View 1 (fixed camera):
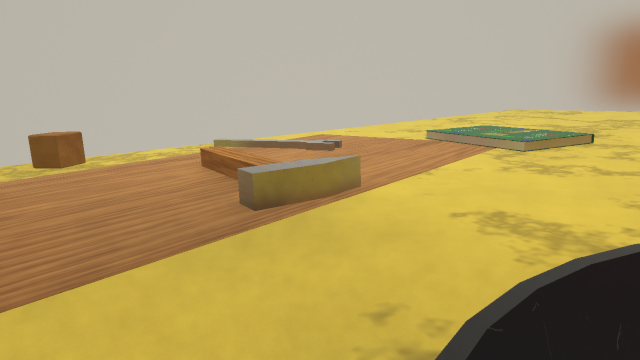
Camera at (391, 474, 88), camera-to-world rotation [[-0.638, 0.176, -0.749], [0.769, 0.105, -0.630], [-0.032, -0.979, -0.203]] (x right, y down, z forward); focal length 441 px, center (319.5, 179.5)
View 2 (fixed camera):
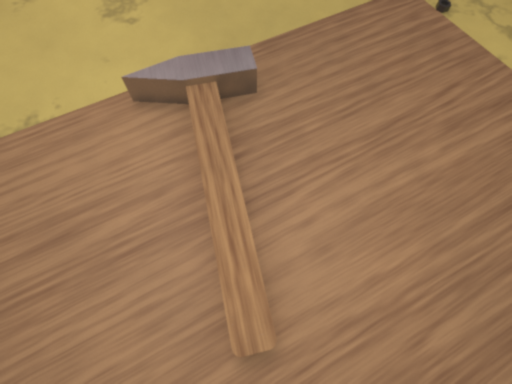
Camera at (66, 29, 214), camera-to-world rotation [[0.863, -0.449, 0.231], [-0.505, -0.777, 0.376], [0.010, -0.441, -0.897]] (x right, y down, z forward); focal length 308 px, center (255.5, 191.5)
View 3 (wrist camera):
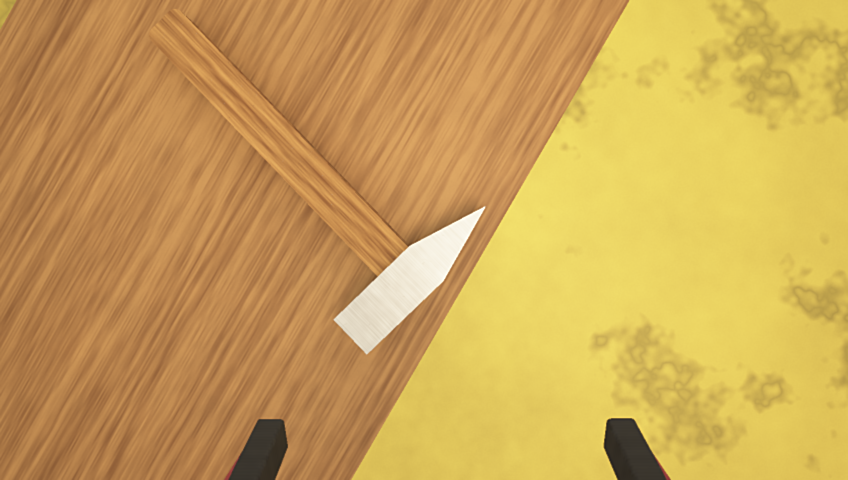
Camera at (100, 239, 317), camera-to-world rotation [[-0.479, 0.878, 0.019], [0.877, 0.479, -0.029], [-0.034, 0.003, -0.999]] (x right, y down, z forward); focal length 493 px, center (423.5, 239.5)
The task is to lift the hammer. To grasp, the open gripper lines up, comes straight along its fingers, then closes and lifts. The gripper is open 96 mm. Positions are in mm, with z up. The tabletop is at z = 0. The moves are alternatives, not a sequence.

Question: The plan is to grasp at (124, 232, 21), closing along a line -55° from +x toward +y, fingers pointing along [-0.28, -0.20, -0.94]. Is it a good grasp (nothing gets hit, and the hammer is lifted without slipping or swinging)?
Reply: No.

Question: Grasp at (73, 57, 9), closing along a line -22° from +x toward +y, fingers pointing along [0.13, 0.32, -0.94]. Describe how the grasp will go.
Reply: It swings in the fingers, since they grip too far from its center of mass.
